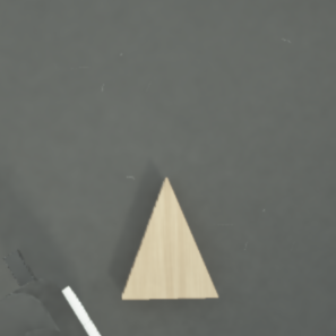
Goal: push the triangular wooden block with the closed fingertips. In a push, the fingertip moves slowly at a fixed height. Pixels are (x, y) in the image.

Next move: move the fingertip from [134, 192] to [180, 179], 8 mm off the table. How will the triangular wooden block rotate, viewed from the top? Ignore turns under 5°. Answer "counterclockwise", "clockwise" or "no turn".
clockwise

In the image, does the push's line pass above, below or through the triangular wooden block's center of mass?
Above it

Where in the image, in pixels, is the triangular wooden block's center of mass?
[167, 255]

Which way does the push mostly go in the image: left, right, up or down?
right
